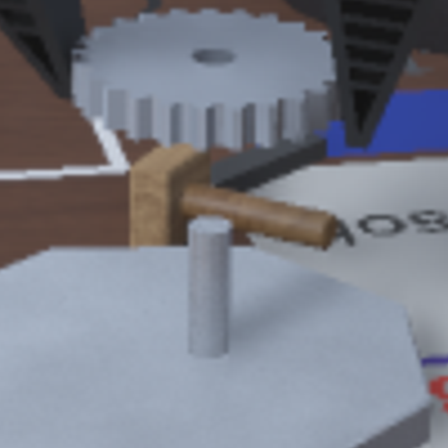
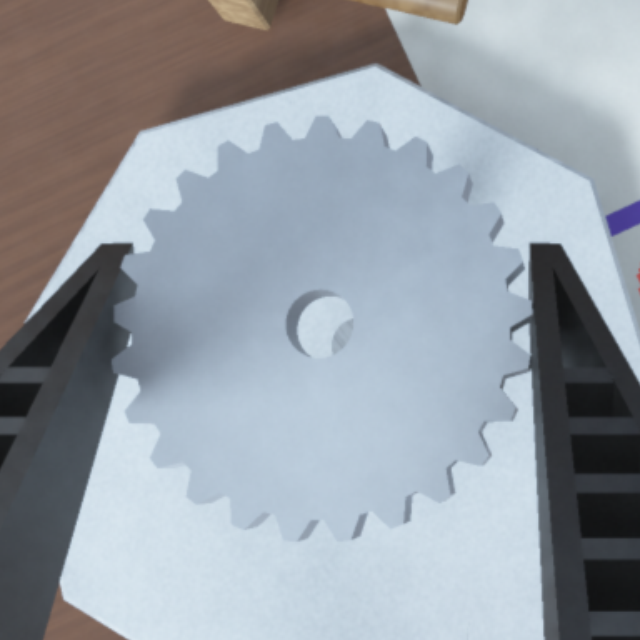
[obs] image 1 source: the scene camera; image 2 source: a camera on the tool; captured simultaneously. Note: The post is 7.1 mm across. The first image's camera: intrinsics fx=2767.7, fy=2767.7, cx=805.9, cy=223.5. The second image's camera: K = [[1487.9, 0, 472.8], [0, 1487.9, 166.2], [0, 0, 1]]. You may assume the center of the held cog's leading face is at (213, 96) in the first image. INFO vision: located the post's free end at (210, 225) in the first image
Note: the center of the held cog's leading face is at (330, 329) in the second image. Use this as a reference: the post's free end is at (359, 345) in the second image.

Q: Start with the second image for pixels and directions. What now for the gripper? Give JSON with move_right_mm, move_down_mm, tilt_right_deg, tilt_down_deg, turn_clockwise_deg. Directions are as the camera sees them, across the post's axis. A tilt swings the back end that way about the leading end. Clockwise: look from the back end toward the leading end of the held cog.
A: {"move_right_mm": 0.0, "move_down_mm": 0.0, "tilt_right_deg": 0, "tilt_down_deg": 0, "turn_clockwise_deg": 0}
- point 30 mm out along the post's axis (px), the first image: (213, 62)
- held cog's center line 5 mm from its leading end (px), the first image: (213, 68)
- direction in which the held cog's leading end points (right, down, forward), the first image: [-0.10, 0.91, 0.41]
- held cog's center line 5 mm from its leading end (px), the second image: (322, 325)
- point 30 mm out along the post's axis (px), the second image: (320, 324)
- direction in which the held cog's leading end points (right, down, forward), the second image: [0.06, 0.19, 0.98]
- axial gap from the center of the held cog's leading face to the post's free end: 23.8 mm
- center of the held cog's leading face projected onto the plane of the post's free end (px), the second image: (359, 345)
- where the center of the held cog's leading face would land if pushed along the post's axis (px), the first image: (210, 225)
